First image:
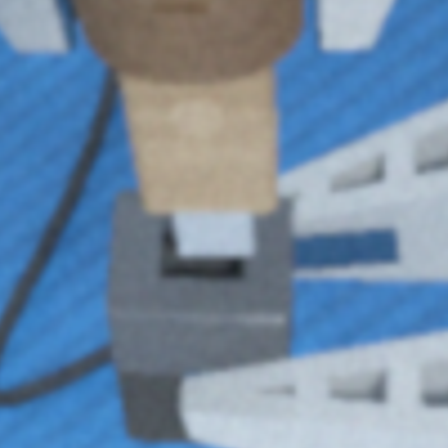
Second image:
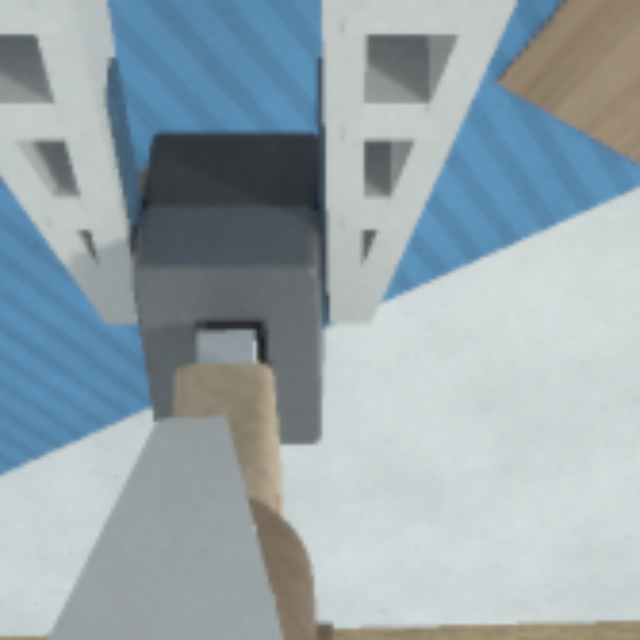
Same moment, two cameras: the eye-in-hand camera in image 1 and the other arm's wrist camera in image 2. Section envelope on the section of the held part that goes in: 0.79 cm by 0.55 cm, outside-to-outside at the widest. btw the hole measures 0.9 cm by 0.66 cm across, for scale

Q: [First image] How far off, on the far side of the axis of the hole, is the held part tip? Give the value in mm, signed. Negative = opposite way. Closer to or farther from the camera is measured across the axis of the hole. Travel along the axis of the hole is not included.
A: 0
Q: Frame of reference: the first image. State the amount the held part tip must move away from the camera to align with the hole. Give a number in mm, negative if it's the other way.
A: 0
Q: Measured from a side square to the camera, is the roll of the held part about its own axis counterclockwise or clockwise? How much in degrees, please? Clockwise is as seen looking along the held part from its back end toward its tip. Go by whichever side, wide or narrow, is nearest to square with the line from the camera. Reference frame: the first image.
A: 6.3 degrees clockwise
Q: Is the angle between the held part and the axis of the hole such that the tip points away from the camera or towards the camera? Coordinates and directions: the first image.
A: away
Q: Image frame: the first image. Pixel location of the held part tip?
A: (217, 236)
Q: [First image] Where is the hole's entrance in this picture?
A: (201, 251)
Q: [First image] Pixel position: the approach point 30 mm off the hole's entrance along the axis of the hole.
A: (185, 18)
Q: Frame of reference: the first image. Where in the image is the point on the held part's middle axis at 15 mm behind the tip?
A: (205, 132)
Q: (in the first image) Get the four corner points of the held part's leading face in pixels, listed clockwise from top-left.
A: (181, 216), (254, 215), (253, 256), (180, 257)
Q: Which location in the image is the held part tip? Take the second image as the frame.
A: (230, 364)
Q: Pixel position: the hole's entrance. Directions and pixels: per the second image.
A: (232, 364)
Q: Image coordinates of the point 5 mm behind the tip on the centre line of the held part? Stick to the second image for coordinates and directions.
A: (230, 399)
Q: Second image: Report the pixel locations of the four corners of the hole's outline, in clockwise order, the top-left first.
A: (195, 323), (262, 323), (267, 402), (204, 402)
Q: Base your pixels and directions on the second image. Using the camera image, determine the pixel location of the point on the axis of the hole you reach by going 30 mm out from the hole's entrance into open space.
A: (216, 580)
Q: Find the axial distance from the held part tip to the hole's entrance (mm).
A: 3
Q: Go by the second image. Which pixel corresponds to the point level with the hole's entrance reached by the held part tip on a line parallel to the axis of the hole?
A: (231, 347)
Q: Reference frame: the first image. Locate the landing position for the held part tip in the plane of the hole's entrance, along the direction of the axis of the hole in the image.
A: (218, 253)
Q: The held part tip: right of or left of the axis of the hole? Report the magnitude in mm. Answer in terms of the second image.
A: 0 mm
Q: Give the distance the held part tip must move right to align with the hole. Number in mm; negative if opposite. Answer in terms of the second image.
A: 0
